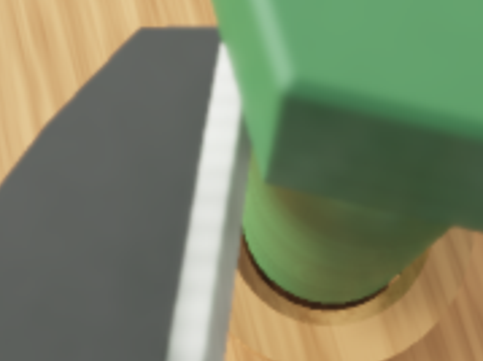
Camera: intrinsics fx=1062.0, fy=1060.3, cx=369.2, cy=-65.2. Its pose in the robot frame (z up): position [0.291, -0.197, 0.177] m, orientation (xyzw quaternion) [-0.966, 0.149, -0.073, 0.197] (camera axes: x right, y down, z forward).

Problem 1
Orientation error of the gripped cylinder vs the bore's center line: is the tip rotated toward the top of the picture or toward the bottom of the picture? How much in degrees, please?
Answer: 1° down
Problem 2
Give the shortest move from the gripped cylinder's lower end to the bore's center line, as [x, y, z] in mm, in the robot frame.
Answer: [0.0, -0.1, 0.0]
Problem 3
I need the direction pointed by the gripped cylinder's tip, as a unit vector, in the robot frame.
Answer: [-0.05, -0.01, -1.00]
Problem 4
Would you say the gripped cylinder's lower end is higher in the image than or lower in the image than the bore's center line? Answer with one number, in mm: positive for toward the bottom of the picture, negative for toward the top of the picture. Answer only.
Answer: -0.1
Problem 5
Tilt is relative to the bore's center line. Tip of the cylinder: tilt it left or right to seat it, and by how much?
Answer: Right by 3°
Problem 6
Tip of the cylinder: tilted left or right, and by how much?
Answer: Left by 3°
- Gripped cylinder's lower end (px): (332, 208)
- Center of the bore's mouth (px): (330, 214)
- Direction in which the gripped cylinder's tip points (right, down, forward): [-0.13, 0.42, 0.90]
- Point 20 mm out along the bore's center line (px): (341, 180)
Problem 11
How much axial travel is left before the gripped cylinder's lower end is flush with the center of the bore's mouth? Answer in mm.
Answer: Hard to tell when looking along the axis: about 0 to 5 mm. A look from the side would help.
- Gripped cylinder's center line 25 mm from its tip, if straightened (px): (346, 161)
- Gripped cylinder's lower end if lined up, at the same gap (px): (332, 210)
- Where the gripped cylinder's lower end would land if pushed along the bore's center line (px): (330, 213)
